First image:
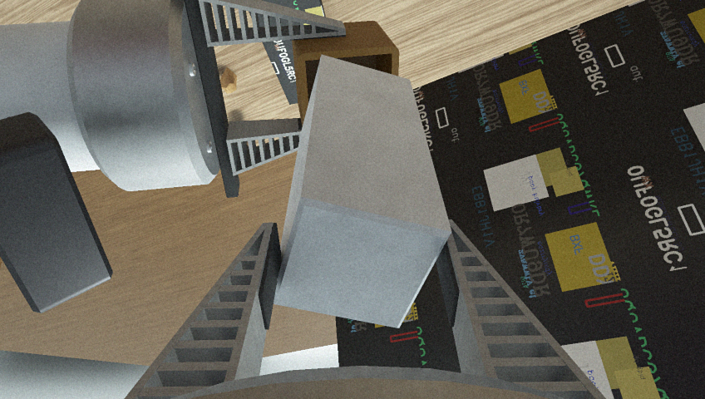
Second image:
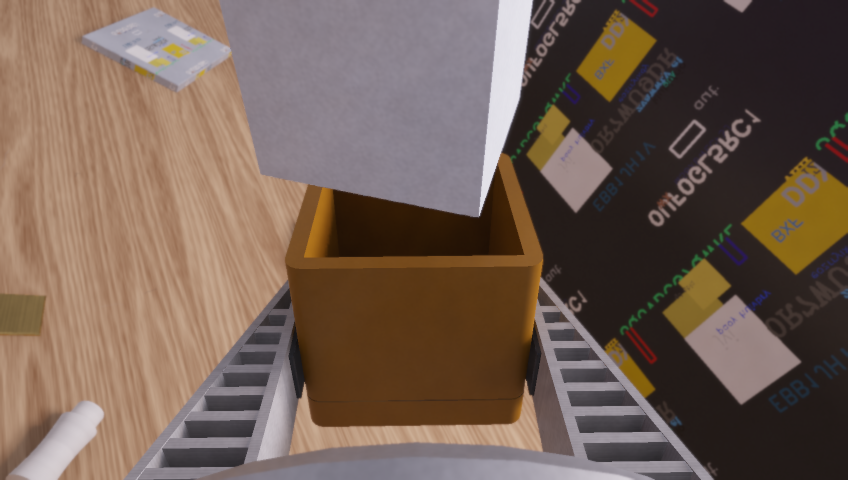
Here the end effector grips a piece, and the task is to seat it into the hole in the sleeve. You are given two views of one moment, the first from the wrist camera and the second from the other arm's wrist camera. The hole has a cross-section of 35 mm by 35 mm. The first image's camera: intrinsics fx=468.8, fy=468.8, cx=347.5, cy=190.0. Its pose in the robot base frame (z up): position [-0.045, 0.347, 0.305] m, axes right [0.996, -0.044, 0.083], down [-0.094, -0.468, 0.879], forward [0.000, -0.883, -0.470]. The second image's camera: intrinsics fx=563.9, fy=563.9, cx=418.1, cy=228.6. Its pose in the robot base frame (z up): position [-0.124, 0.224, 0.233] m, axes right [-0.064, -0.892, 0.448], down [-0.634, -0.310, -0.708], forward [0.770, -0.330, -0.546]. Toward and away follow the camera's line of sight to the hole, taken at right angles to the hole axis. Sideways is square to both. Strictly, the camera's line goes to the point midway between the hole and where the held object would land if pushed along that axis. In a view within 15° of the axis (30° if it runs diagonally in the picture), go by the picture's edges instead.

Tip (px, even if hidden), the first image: [353, 106]
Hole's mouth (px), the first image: [350, 98]
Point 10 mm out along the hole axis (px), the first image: [354, 108]
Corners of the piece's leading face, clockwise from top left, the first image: [323, 57], [405, 80], [378, 150], [304, 131]
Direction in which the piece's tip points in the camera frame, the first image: [0.00, -0.58, 0.82]
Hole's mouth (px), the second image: [413, 200]
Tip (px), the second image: [401, 139]
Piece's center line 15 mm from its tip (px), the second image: [399, 56]
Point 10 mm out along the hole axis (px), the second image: [413, 151]
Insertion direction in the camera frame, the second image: [0.00, 0.84, 0.55]
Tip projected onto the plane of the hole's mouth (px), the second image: [402, 203]
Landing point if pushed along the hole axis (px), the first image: [347, 93]
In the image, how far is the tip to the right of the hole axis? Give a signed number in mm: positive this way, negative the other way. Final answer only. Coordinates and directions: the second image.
-2.0
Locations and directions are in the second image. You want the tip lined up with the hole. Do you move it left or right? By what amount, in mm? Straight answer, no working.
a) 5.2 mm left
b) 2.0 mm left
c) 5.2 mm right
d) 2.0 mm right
d
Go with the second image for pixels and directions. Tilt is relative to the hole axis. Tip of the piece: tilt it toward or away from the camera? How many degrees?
Toward, 10°
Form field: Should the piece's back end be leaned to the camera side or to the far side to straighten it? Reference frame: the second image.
The back end should be leaned 10° to the far side.
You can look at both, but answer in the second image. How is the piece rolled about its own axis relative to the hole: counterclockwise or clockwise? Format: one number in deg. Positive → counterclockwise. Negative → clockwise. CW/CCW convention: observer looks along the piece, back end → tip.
-18
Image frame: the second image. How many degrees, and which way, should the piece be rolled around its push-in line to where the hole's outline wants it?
18° counterclockwise.
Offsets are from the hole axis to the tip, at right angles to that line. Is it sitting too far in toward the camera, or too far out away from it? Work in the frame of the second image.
Too far in toward the camera
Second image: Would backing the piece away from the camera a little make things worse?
No
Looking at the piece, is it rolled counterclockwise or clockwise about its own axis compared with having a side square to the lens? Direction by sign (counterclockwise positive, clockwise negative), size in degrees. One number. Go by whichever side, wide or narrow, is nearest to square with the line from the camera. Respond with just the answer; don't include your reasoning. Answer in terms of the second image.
-19
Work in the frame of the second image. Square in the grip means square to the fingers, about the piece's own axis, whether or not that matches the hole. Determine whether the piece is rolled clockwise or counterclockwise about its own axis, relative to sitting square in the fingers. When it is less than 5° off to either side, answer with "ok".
Clockwise
